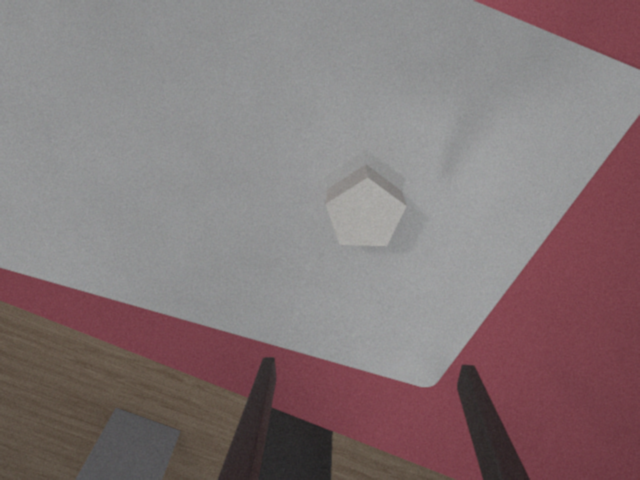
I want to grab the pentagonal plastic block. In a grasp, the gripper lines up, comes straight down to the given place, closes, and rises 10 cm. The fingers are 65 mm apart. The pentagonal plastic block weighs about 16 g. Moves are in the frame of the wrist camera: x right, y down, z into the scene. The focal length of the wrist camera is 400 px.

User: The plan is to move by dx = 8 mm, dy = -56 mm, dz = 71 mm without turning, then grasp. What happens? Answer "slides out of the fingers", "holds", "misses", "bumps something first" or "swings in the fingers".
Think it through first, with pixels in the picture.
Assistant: Open fingertips: [305, 220] and [427, 223]
Their height above the table: 6 mm
Way in: clear.
The fingers overlap it by 12 mm from their tips.
Width at the pads: 32 mm
Once gripped, the pads press on it about 20° from head-on.
Weight: about 16 g
Center of mass: [364, 208], 9 mm horizontally from the middle of where it's gripped
The pads can hold that.
Answer: holds

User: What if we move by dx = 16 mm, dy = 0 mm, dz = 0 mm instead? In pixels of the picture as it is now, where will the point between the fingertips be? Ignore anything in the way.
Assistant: [410, 371]

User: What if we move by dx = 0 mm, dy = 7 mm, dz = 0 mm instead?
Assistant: [366, 389]

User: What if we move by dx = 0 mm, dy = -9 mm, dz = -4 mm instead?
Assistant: [367, 347]

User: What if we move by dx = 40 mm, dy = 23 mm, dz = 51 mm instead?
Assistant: [437, 383]

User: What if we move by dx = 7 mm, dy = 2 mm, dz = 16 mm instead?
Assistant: [378, 364]

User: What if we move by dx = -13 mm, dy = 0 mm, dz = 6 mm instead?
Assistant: [329, 365]

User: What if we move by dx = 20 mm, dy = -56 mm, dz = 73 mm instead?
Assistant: [388, 222]
